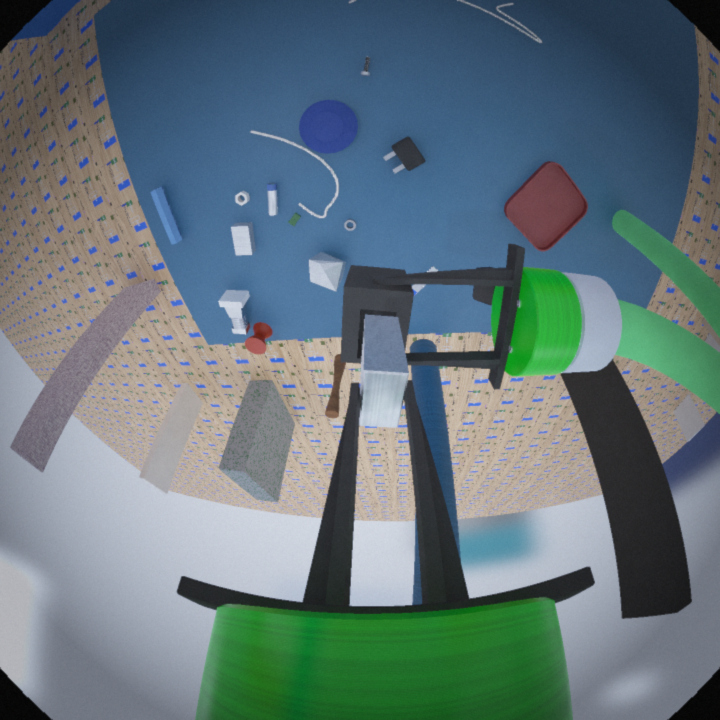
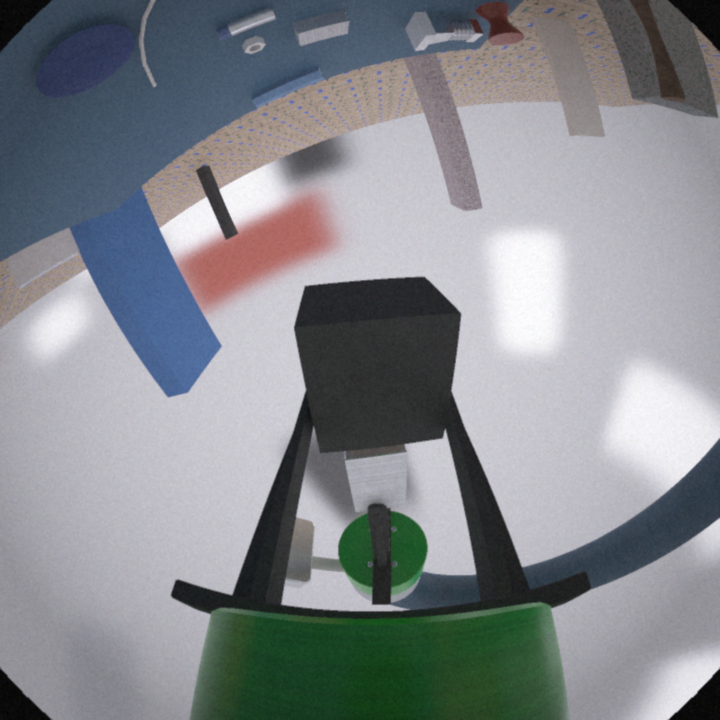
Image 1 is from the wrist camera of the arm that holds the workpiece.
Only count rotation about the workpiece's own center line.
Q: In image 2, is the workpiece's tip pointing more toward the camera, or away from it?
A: Toward
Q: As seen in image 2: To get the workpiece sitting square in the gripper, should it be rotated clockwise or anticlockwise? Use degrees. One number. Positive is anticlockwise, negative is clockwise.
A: -8
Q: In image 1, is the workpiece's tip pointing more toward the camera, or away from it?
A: Away
